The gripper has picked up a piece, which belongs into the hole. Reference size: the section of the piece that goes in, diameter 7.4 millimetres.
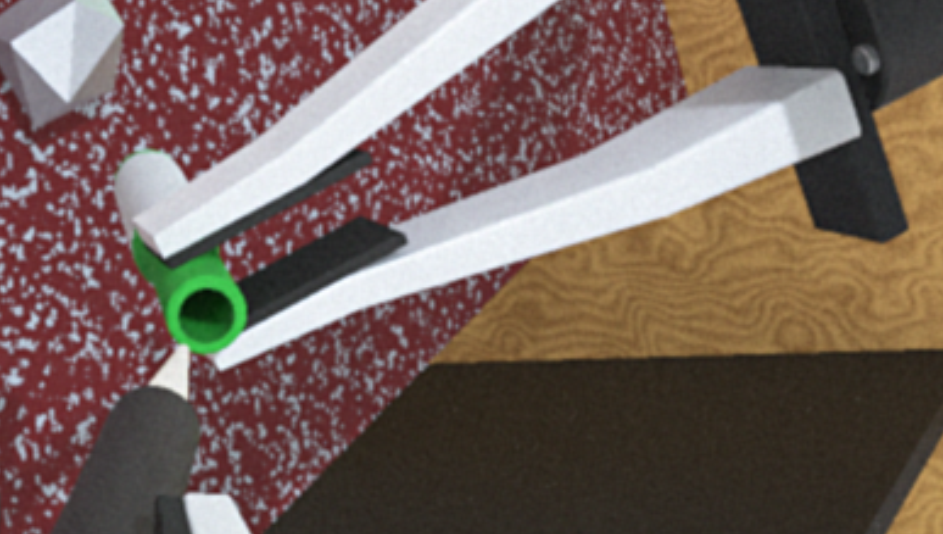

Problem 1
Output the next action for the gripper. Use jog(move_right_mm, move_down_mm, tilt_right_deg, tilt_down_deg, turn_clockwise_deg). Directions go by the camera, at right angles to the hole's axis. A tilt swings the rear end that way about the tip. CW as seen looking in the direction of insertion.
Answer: jog(5.6, 0.3, 10, 1, 0)
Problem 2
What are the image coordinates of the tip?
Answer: [183, 349]
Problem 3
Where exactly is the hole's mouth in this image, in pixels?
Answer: [206, 315]
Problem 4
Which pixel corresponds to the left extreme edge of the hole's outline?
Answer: [178, 316]
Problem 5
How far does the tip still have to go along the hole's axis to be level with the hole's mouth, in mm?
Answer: 21.1 mm
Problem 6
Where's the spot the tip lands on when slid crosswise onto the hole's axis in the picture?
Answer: [222, 351]
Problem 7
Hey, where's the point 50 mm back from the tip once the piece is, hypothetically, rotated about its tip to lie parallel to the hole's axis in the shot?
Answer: [225, 469]
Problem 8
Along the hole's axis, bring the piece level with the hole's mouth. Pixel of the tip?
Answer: [171, 314]
